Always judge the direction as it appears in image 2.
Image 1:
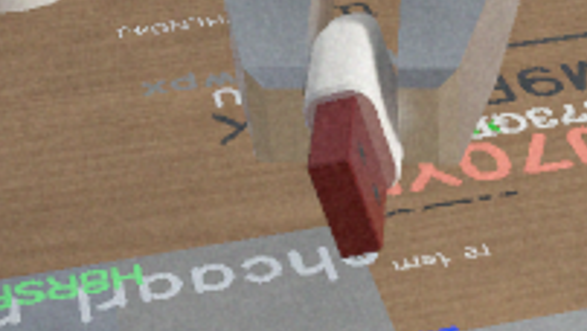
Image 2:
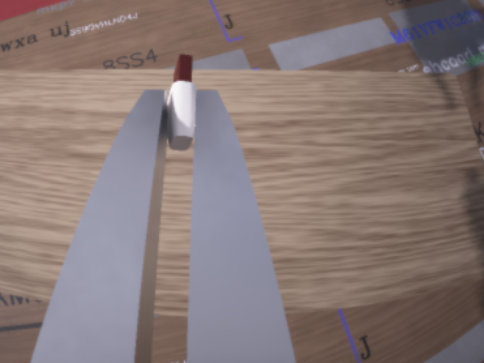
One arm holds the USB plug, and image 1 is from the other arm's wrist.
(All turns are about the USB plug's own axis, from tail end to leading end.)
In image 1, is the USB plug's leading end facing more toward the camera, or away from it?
toward
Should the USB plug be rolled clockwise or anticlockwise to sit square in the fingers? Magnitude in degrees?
anticlockwise, 15°
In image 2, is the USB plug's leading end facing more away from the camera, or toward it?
away
